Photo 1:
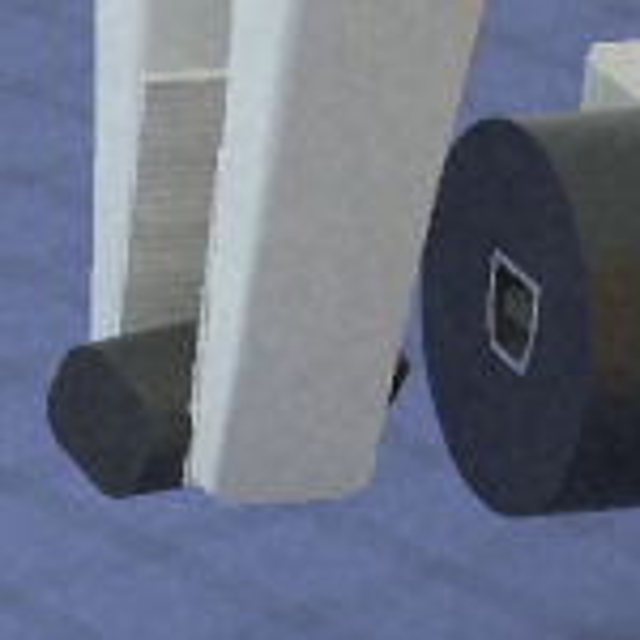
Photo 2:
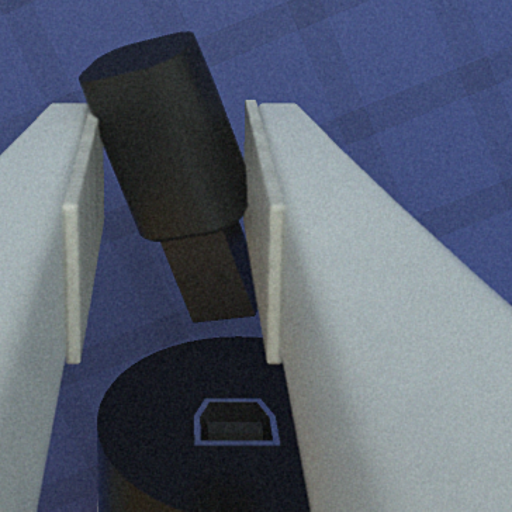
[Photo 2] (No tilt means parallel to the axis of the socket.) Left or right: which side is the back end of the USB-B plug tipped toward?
Left
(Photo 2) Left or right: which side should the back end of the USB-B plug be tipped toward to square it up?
Right
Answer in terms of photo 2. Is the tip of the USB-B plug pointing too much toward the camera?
No
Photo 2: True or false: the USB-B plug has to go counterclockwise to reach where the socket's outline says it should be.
True.
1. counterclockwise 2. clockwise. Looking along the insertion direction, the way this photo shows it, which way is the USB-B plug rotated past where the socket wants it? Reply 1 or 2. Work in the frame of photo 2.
2
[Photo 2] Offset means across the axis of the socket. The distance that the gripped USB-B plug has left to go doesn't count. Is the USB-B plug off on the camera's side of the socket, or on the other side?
the other side
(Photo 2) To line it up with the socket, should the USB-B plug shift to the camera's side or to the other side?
the camera's side
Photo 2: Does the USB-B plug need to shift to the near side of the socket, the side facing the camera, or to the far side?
near
